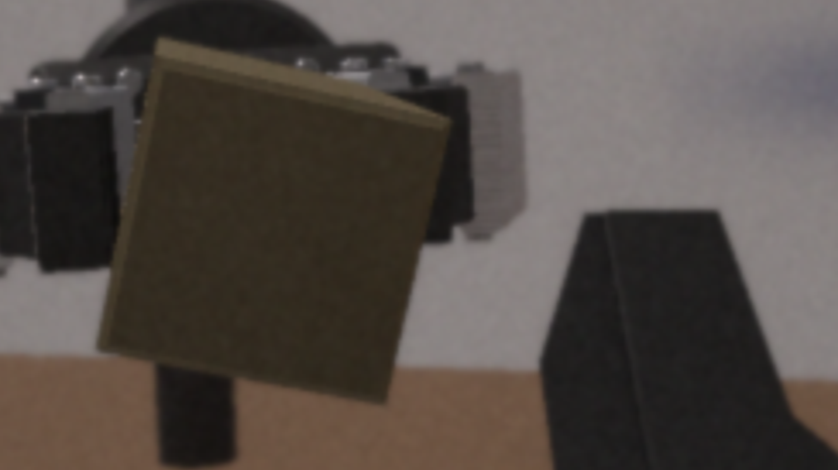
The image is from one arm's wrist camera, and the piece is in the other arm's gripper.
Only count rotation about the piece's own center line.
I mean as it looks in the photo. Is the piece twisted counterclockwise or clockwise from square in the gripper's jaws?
Clockwise
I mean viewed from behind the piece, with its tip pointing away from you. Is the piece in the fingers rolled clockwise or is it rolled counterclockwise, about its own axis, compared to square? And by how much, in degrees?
Counterclockwise, 15.8°
